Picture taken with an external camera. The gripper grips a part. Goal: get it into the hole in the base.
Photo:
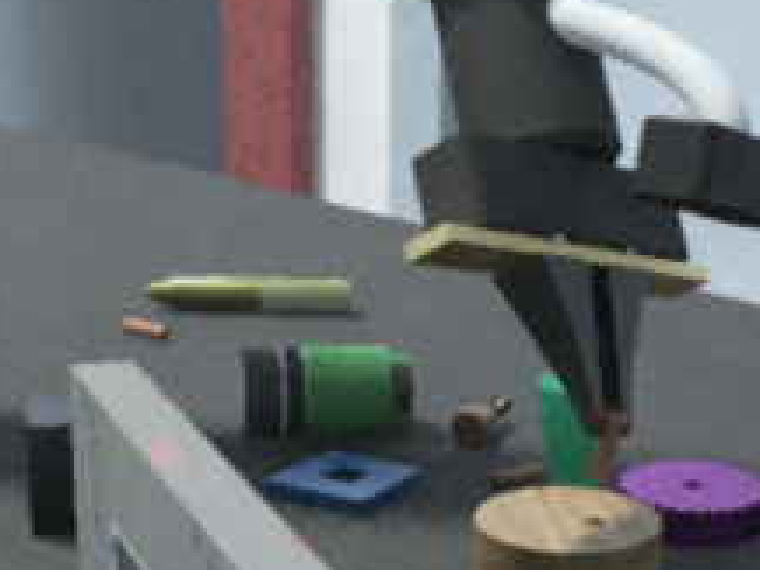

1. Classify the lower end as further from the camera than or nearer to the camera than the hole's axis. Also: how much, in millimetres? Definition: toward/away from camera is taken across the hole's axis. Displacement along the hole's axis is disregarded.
Unclear from this view: probably between 10 mm nearer and 3 mm further. A closer look or another angle would help.
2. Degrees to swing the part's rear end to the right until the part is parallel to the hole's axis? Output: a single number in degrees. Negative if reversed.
-14
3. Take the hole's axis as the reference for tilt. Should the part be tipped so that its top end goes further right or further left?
left
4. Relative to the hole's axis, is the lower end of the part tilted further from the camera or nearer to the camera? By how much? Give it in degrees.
Unclear from this view: probably between 13° nearer and 20° further. I'd look again from closer, or from another side.
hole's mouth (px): [596, 520]
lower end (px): [596, 478]
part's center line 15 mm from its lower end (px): [611, 433]
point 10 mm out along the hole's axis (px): [597, 490]
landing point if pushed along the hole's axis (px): [594, 521]
